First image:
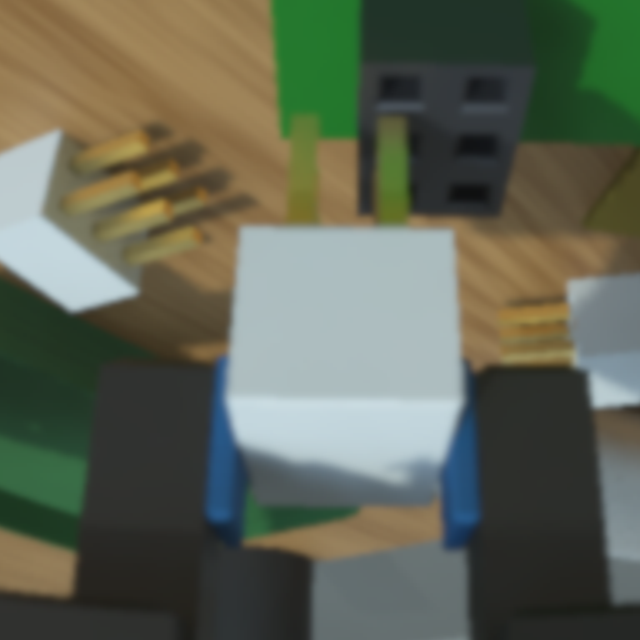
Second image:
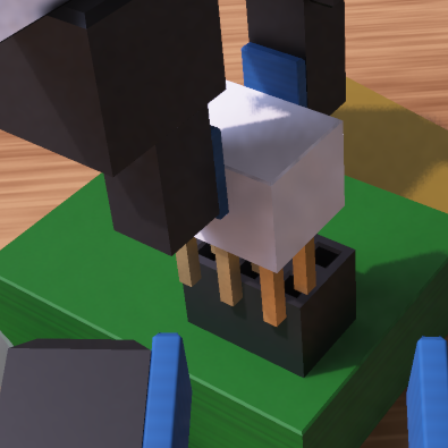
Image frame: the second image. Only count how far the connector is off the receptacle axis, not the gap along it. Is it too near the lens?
Yes
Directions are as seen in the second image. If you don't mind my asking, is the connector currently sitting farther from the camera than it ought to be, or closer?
closer
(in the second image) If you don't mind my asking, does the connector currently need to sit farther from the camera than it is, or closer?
farther
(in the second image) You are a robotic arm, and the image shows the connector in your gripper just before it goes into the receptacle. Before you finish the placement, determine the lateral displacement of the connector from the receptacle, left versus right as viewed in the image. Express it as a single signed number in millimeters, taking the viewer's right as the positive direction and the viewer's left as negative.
-3 mm
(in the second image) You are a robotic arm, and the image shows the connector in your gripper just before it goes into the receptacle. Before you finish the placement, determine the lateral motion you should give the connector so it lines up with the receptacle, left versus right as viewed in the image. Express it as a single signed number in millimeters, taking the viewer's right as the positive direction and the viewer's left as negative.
+3 mm
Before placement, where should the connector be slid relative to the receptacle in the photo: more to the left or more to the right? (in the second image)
It should be slid more to the right.
